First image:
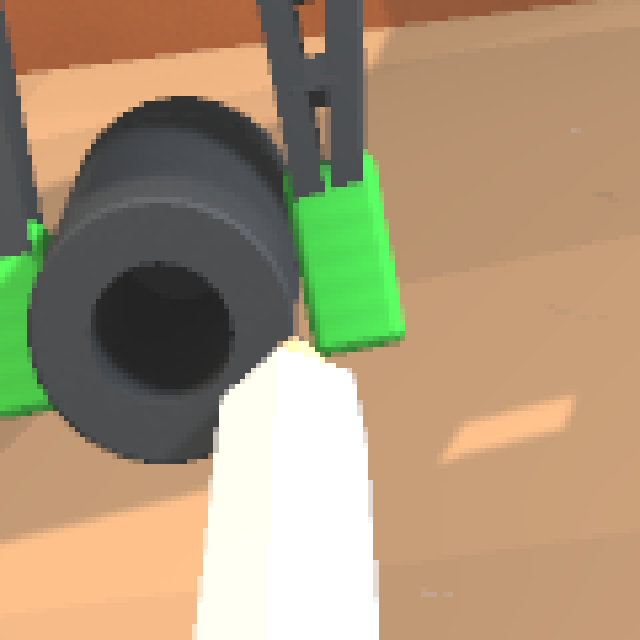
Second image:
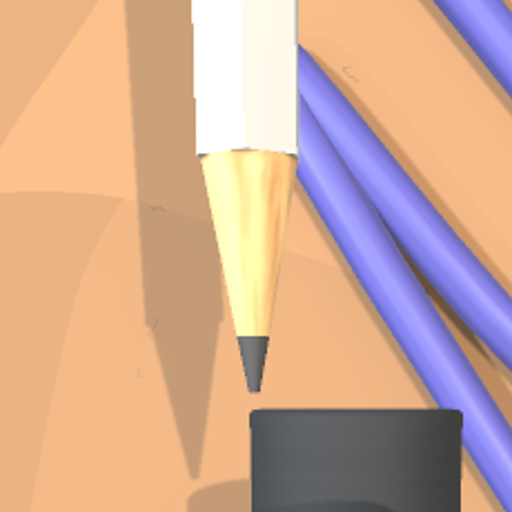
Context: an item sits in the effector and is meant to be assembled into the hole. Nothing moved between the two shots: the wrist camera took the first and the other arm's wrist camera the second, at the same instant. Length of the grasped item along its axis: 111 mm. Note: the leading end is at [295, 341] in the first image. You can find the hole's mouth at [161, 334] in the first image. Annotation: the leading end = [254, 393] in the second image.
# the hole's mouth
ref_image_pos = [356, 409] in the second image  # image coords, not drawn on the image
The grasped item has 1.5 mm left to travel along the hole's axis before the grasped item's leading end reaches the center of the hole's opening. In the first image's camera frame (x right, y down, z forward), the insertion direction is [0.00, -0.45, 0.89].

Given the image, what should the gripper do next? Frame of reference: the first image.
Shift the item 10.1 mm left. Then guide it straight in.
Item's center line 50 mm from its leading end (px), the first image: [291, 568]
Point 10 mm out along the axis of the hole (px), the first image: [154, 370]
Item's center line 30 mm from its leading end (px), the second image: [247, 52]
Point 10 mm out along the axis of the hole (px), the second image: [356, 299]
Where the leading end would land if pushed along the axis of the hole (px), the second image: [254, 409]
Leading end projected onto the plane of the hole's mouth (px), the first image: [295, 336]
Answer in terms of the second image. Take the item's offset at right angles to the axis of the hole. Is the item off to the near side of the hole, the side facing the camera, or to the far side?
far
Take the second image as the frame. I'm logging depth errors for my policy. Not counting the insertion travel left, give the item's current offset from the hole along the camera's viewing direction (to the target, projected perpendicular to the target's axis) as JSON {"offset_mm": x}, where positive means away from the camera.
{"offset_mm": 2.5}
